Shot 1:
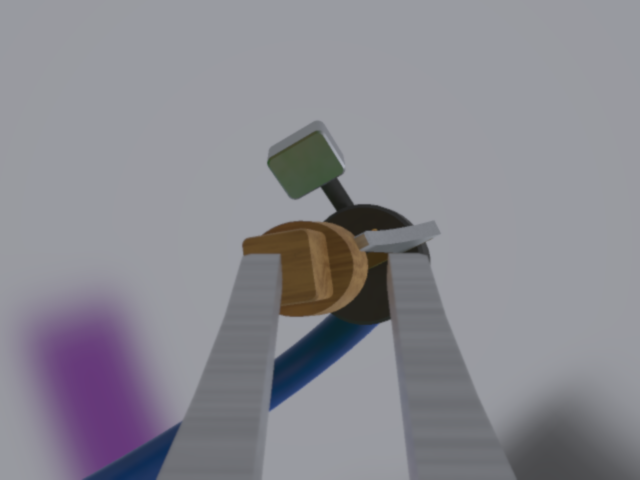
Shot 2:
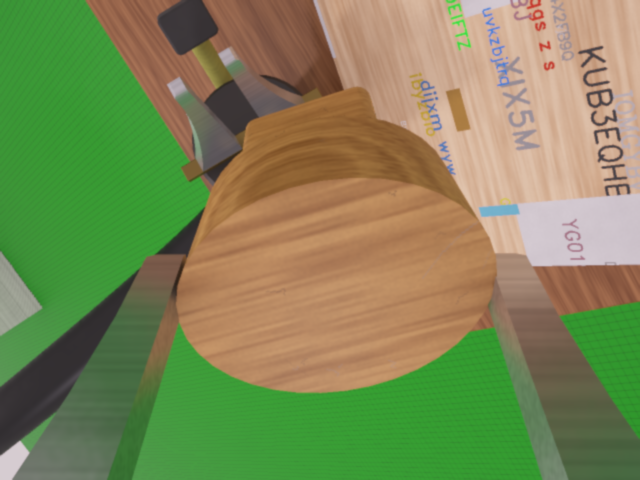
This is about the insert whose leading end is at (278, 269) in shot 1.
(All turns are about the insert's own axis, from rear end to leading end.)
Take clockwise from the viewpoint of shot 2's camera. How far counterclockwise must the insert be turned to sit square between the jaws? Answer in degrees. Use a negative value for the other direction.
-17
